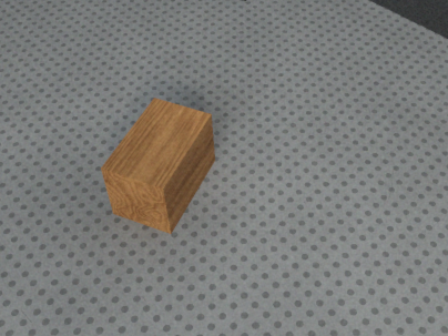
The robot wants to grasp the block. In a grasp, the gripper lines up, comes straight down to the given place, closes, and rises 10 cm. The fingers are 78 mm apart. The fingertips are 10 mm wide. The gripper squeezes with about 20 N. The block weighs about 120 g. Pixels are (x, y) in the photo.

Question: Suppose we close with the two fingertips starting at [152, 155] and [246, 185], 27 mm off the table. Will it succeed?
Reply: No.
